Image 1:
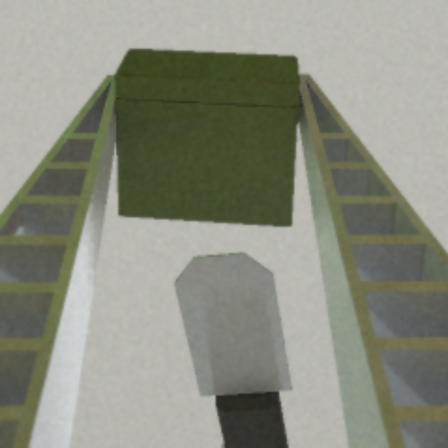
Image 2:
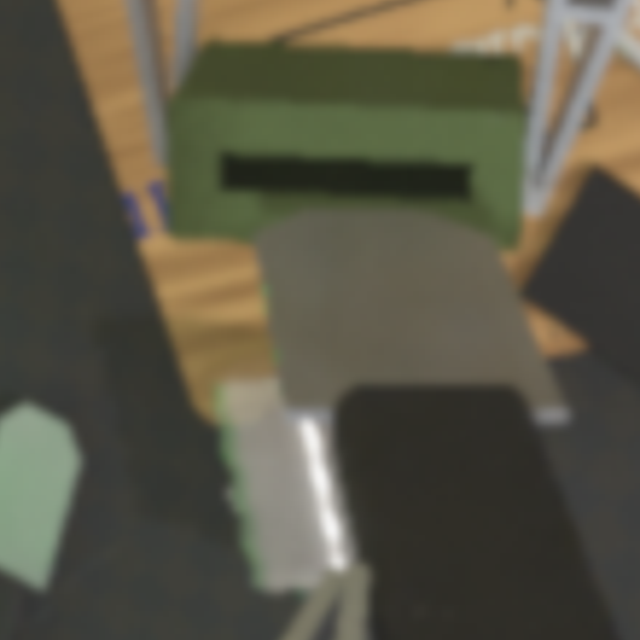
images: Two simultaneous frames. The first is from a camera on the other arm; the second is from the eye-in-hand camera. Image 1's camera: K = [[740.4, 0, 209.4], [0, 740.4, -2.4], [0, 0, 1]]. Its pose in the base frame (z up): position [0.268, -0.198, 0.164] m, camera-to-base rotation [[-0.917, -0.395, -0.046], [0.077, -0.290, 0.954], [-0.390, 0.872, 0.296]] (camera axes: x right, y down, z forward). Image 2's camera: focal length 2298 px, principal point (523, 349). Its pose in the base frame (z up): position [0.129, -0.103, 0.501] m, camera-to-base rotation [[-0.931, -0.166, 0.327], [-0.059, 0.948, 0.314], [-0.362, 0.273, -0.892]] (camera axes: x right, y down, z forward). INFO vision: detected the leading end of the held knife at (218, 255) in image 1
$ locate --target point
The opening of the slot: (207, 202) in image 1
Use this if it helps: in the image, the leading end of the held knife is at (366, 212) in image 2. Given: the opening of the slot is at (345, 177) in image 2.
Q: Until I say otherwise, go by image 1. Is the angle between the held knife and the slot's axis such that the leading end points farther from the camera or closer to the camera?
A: closer
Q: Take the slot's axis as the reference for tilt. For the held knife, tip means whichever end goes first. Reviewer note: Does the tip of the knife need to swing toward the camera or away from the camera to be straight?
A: The tip needs to swing 6° away from the camera.
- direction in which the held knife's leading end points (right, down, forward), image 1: [-0.16, -0.91, -0.39]
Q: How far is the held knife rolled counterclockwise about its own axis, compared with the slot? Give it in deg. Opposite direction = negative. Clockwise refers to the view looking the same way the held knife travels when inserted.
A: -2
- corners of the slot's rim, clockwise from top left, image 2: (218, 151), (473, 162), (471, 202), (217, 191)
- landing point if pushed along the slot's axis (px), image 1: (219, 202)
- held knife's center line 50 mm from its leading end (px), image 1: (246, 392)
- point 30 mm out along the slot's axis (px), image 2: (329, 247)
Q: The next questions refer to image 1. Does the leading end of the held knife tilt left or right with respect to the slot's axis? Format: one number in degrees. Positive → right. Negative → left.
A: -10
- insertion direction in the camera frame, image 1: [0.01, -0.96, -0.29]
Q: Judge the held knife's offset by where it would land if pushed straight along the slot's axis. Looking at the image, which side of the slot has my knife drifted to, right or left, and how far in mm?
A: Right, 3.2 mm
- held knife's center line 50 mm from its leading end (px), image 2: (428, 417)
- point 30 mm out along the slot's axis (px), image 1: (205, 302)
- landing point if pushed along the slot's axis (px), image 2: (372, 178)
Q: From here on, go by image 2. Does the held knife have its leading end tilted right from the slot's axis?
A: no
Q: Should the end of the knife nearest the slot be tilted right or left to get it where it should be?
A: right
